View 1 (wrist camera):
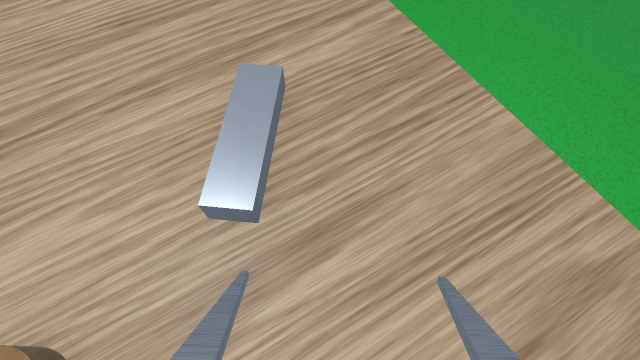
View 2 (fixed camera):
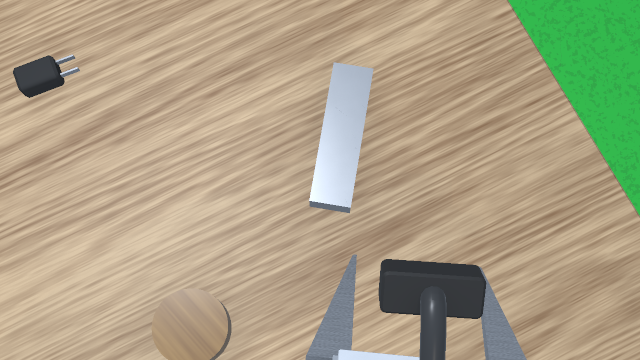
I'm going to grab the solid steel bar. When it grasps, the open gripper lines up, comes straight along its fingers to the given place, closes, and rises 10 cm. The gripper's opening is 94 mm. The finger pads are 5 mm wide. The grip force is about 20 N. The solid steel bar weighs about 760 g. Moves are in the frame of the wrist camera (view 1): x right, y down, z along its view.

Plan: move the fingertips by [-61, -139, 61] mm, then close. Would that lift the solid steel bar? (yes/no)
no
